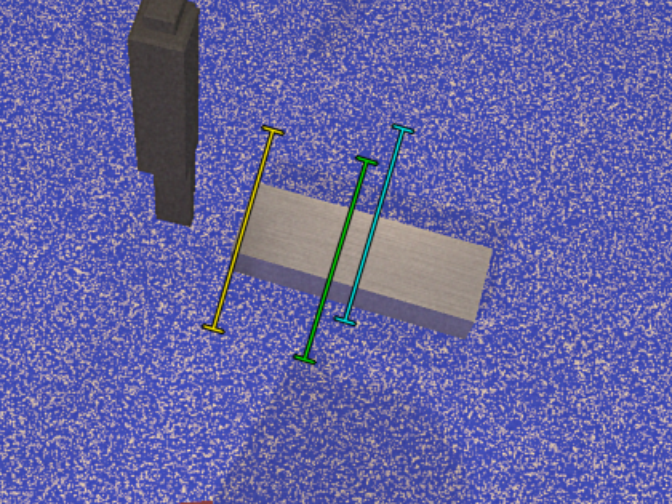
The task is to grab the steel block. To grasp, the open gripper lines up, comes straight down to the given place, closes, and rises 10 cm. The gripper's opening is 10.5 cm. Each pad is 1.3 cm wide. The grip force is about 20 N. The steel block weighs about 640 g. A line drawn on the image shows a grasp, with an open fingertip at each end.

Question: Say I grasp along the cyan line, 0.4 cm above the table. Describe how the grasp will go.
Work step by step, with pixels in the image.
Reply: Open fingertips: (345, 321) and (403, 128)
Way in: clear.
The fingers overlap it by 1.6 cm from their tips.
Width at the pads: 3.6 cm
Once gripped, the pads press on it head-on.
Weight: about 640 g
Center of mass: (359, 259), 0.2 cm horizontally from the middle of where it's gripped
The pads can hold that.
Answer: It's held firmly, and lifts cleanly.
